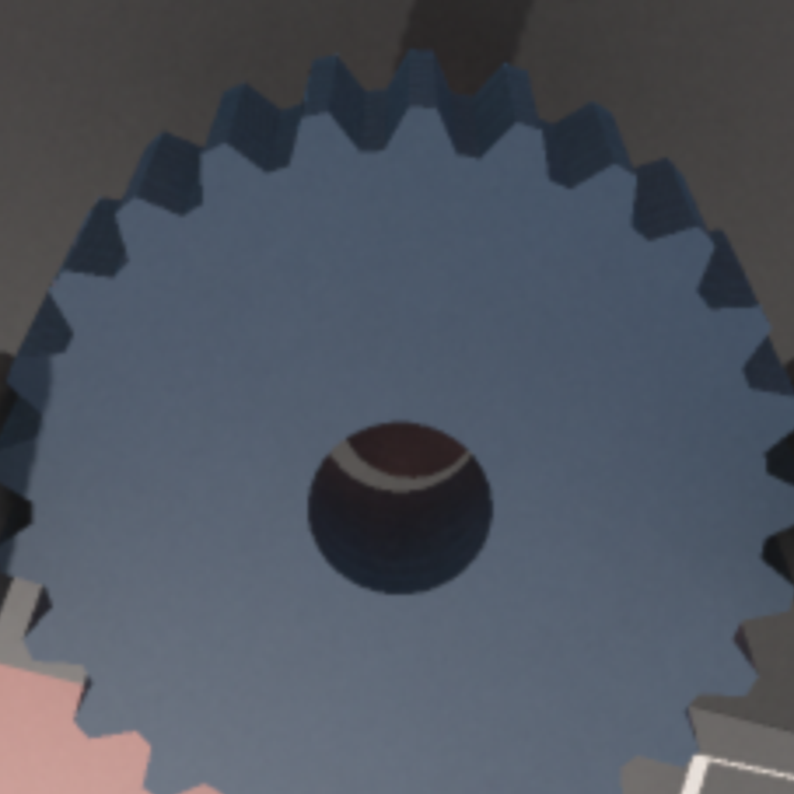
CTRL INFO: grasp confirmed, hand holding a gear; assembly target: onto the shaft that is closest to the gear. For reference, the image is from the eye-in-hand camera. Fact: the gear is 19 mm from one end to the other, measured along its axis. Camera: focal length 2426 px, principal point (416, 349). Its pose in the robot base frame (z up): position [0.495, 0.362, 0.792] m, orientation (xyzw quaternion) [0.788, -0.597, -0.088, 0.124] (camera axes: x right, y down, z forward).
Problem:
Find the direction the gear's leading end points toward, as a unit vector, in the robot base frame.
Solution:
[0.01, 0.00, -1.00]

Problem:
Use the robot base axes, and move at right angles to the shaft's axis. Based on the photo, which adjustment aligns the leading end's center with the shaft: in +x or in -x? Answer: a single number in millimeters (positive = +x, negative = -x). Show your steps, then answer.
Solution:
Move right ≈ 0.7 mm, along [0.28, -0.96, 0.00]
Move away from the camera ≈ 0.0 mm, along [-0.96, -0.28, 0.00]
x: 0.7 × 0.28 + 0.0 × -0.96 = 0.2 mm
Answer: 0.2

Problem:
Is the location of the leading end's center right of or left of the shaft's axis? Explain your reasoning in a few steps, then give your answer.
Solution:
Leading end at (400, 413), shaft at (410, 411)
Gap along the axis ≈ 0.3 mm
Pushed straight on, it lands at (400, 411)
Its miss has a component of 10.0 px left
Scale that way ≈ 13.92 px/mm
Offset = 10.0 / 13.92 = 0.7 mm
Answer: left

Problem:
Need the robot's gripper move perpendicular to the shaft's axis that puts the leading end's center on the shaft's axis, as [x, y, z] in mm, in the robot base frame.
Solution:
[0.2, -0.7, 0.0]

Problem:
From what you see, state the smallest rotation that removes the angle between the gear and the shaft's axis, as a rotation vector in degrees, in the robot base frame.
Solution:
[0, 0, 0]

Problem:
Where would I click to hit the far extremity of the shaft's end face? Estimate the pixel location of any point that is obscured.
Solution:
(411, 478)

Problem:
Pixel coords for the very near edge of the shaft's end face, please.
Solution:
(409, 343)

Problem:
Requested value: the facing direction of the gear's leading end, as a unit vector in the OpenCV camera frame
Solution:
[0.00, -0.30, 0.95]

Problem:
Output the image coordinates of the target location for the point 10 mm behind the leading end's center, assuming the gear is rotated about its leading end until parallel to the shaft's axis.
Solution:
(401, 461)
